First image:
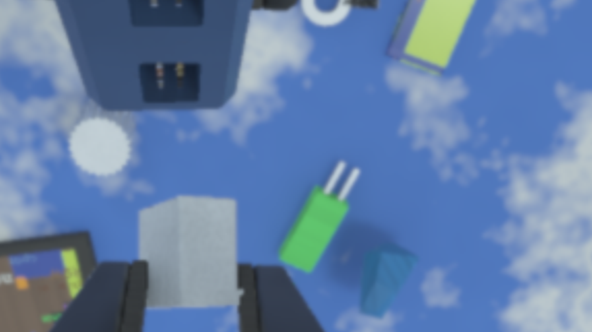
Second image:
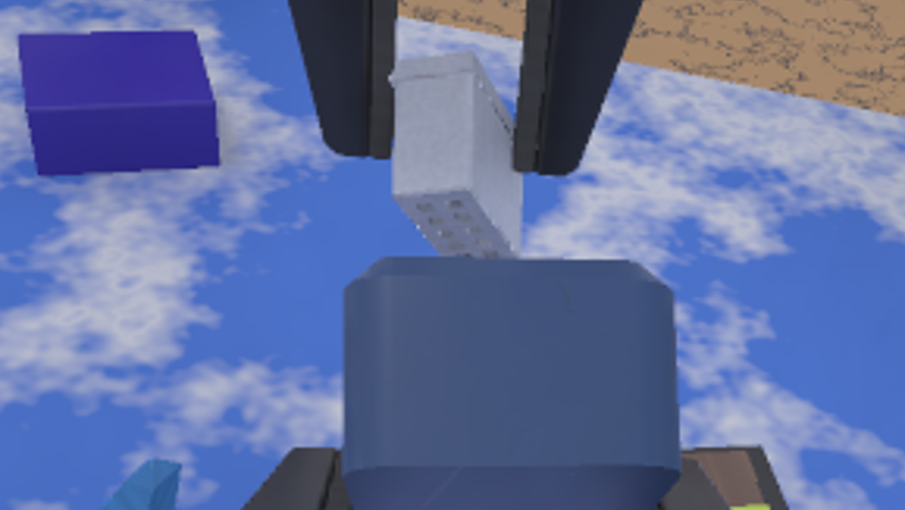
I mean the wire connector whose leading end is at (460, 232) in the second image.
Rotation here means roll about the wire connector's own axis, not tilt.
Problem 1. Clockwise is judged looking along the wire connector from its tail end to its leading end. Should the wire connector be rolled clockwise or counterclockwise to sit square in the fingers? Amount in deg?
22 degrees counterclockwise
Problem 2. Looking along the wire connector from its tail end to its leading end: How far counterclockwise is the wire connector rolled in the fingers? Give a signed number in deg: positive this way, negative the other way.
-22
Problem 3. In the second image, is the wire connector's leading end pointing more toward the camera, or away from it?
toward
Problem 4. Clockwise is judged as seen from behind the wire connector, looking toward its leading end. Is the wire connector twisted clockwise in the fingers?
yes
